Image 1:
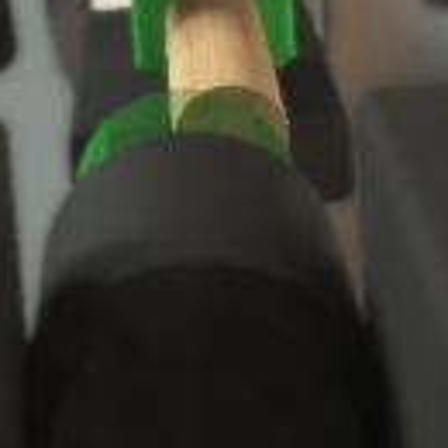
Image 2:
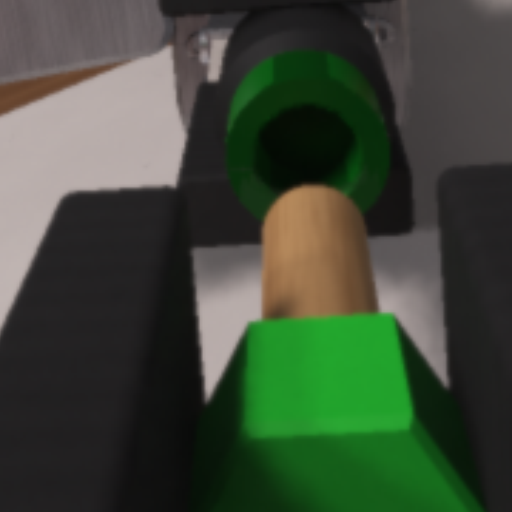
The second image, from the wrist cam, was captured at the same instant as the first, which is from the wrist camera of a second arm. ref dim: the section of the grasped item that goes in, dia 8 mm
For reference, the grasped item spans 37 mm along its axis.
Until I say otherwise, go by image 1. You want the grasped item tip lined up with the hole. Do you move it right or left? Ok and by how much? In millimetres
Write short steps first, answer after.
Tip at (231, 140), hole at (186, 193)
Gap along the axis ≈ 8.0 mm
Pushed straight in, it lands at (239, 191)
Its miss has a component of 53.5 px right
Scale that way ≈ 15.9 px/mm
Offset = 53.5 / 15.9 = 3.4 mm
Answer: 3.4 mm left
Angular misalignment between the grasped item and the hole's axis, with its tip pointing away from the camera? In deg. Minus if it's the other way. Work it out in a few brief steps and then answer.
Tip at (231, 140)
30 mm back along its center line: (210, 7)
If it were straight, that would be at (210, 7)
The difference has a component of 0.0 px away from the camera
At about 10.86 px/mm, that's 0.0 / 10.86 = 0.0 mm
Its tail end leans asin(0.0 / 30) = 0° that way
Answer: 0
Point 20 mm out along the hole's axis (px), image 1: (177, 80)
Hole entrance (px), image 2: (307, 157)
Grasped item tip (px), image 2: (314, 234)
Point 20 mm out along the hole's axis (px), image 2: (315, 260)
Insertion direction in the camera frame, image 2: [0.04, -0.18, 0.98]
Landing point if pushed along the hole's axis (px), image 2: (311, 194)
